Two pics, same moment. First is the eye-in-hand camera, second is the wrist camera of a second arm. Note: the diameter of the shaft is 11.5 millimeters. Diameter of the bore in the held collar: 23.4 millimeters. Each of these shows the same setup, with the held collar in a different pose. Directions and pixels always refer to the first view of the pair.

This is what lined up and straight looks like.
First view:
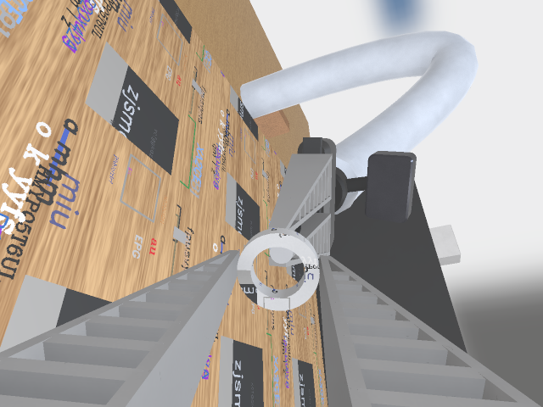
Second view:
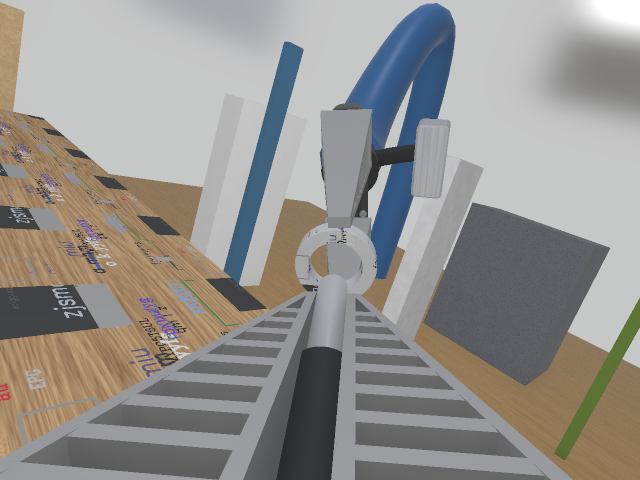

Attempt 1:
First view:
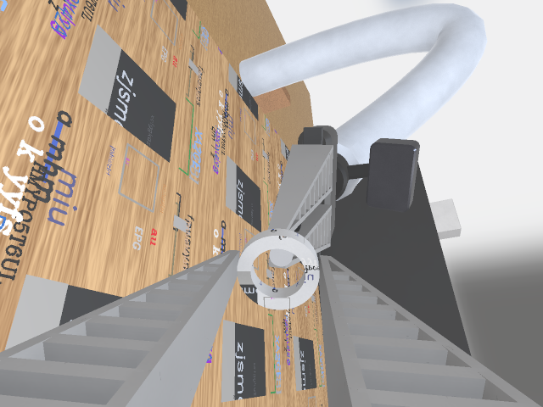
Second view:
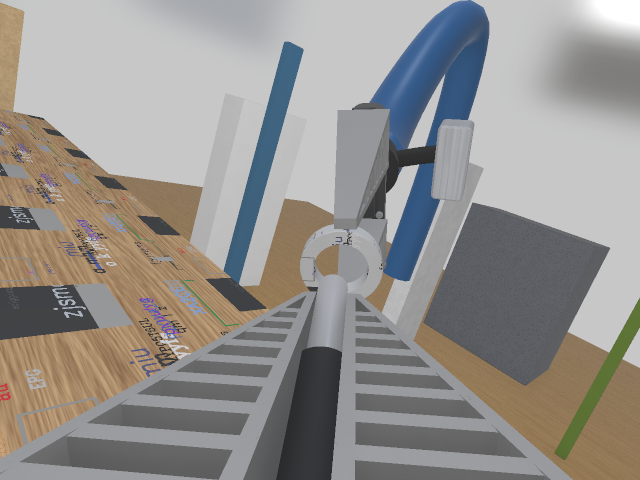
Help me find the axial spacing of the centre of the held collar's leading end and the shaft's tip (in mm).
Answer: 14.6 mm

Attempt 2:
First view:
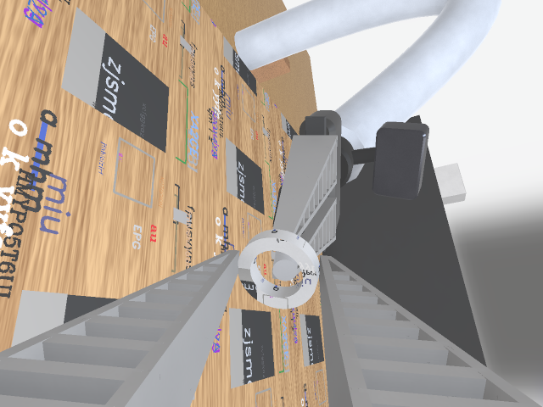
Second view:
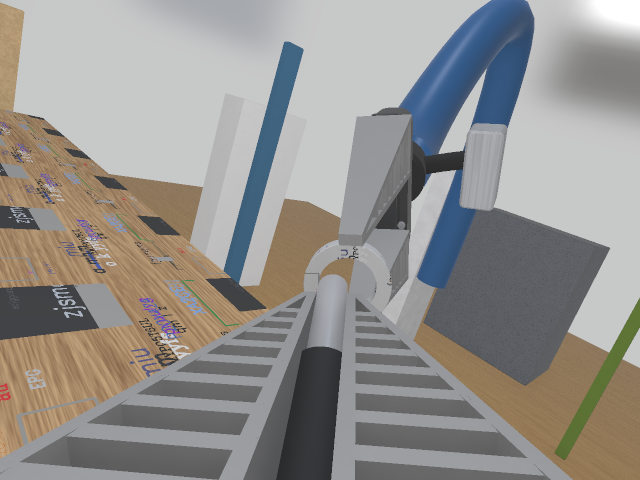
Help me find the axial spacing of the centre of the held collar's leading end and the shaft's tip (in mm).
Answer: 3.5 mm
